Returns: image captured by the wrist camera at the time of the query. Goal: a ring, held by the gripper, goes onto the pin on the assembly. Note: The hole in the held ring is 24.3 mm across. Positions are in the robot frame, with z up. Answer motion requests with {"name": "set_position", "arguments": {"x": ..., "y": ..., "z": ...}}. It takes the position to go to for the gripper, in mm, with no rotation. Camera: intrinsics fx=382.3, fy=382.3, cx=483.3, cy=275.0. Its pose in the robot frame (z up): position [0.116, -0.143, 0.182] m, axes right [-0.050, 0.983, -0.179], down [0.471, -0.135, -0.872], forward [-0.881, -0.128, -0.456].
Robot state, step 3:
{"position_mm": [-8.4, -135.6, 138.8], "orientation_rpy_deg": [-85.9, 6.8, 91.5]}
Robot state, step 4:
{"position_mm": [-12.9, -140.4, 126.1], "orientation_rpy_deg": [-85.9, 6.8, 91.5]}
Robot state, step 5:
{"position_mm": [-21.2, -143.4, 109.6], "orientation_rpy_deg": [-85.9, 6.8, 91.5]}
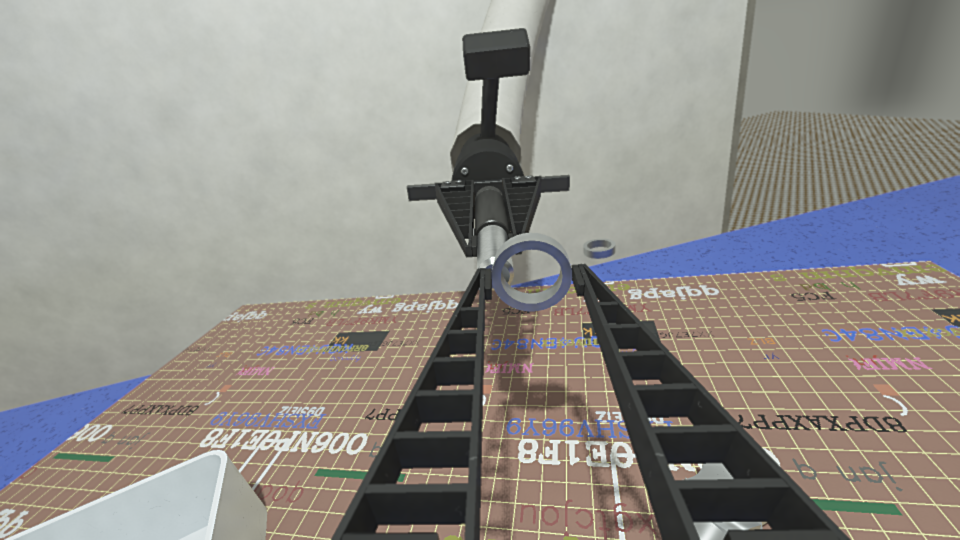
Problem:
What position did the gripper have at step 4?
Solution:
[-12.9, -140.4, 126.1]
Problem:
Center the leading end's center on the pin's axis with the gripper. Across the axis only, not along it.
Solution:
{"name": "set_position", "arguments": {"x": -20.2, "y": -158.7, "z": 106.3}}
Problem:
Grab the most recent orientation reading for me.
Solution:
[-85.9, 6.8, 91.5]
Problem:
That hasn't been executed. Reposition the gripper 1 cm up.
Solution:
{"name": "set_position", "arguments": {"x": -21.2, "y": -143.4, "z": 119.6}}
